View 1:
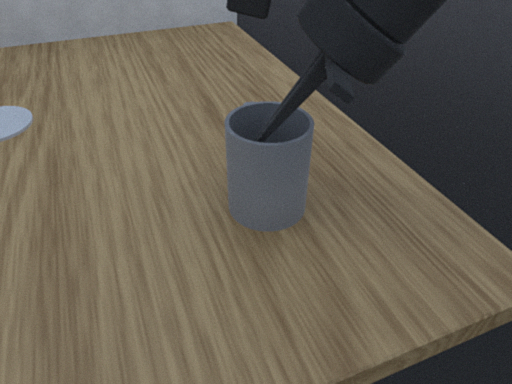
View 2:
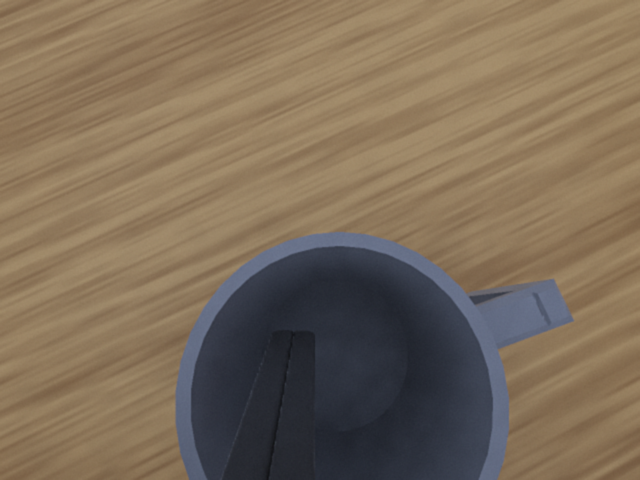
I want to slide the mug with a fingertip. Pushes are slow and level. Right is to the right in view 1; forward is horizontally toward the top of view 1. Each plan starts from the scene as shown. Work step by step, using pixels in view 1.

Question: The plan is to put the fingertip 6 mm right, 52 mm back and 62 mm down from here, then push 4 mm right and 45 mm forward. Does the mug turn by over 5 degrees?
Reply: Center of mass: (265, 168)
Path: (260, 242) to (264, 207)
The line of the push goes through the center of mass.
That leaves almost no lever to turn it.
Answer: No

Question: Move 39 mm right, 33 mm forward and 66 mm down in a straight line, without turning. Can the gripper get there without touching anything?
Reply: Path of the gripper's tip: (254, 145) to (292, 184)
Height above the table: 75 mm to 9 mm
After 28 mm, a finger hits the mug at (309, 127).
Answer: No

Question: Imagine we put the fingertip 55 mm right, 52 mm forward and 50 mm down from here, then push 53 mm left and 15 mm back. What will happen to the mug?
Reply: Center of mass: (265, 168)
Path: (308, 160) to (256, 168)
Looking along the push, its line passes 21 mm right of the center of mass.
Pushing on the right turns it counterclockwise.
Answer: It slides, and turns counterclockwise by about 30° (seen from above).
